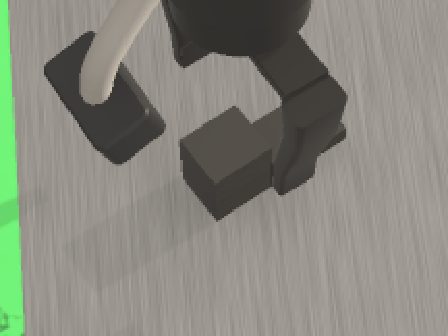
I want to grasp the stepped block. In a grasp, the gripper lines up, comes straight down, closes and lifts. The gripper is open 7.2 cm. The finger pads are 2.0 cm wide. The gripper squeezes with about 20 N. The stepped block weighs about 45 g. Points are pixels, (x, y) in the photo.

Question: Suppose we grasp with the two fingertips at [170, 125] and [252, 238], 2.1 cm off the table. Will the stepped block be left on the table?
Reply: No
